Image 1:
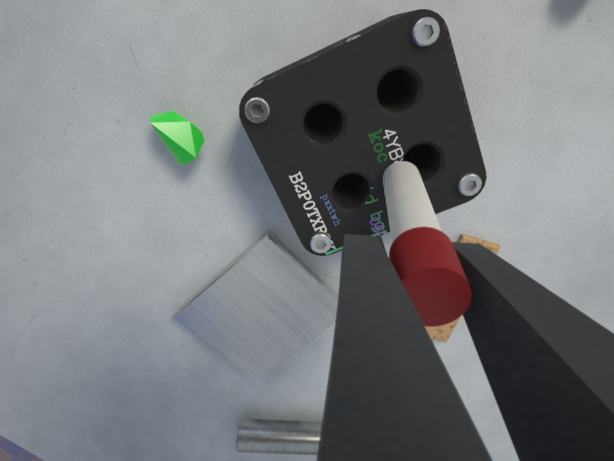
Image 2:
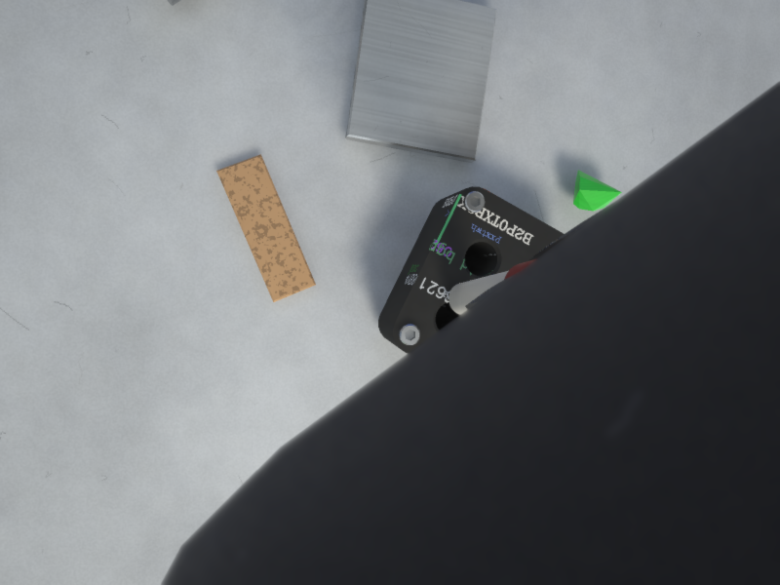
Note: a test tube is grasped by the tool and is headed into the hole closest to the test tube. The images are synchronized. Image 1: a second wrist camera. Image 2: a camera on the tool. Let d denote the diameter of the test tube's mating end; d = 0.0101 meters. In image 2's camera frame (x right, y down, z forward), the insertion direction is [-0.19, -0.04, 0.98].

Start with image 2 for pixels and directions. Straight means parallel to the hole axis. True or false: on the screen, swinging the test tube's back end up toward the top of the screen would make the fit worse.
True
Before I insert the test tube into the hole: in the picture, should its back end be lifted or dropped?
Dropped
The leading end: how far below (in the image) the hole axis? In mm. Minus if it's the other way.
-7
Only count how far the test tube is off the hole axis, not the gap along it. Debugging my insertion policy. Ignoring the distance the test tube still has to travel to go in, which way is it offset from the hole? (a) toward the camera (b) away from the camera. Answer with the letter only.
b
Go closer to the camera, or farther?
Closer.
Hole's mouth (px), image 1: [422, 164]
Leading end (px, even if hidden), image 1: [400, 177]
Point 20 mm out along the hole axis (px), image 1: [445, 188]
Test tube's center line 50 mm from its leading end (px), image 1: [429, 286]
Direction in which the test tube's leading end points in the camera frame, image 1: [0.11, -0.47, 0.87]
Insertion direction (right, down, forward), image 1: [0.00, -0.42, 0.91]
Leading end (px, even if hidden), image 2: [463, 299]
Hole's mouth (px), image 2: [453, 319]
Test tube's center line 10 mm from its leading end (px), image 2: [476, 297]
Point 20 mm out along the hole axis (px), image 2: [476, 326]
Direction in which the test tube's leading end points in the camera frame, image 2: [-0.23, 0.09, 0.97]
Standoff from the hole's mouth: 2 mm
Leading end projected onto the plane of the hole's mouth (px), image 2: [461, 298]
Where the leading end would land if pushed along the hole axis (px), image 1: [399, 175]
